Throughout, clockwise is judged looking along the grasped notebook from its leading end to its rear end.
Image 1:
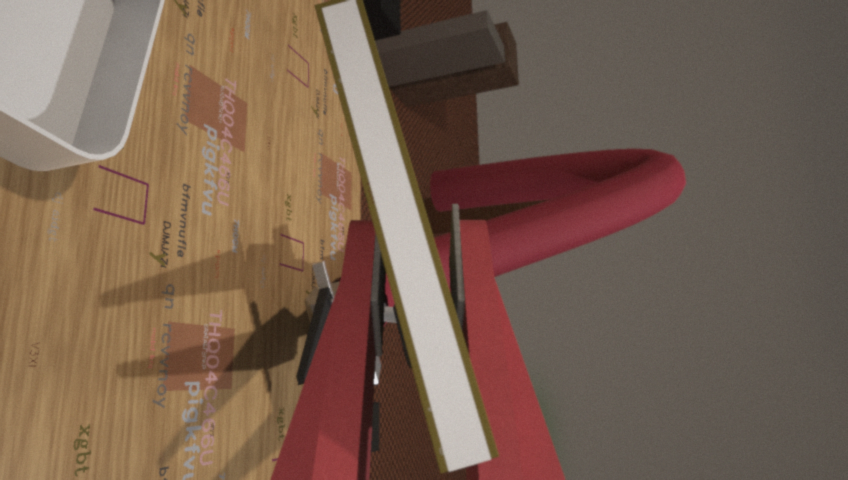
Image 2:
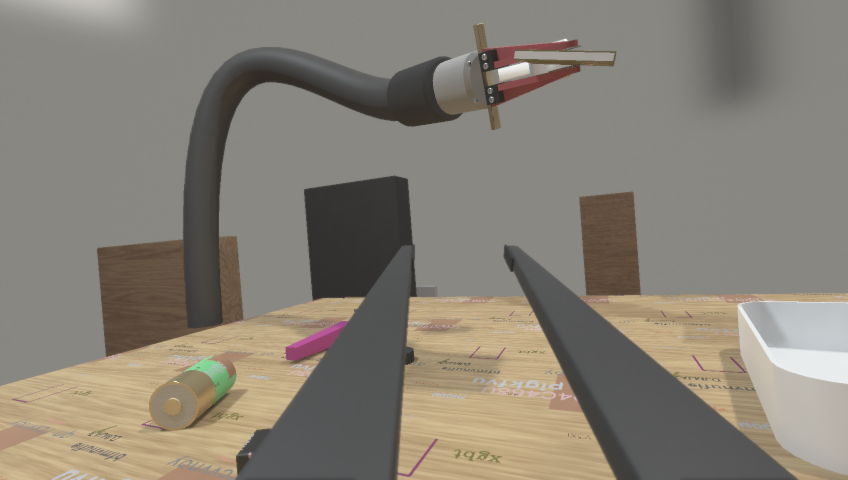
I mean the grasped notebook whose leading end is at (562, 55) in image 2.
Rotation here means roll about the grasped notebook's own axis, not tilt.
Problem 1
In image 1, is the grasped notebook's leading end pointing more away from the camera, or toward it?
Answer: Away
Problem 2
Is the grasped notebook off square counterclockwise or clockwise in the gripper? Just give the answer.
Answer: Clockwise
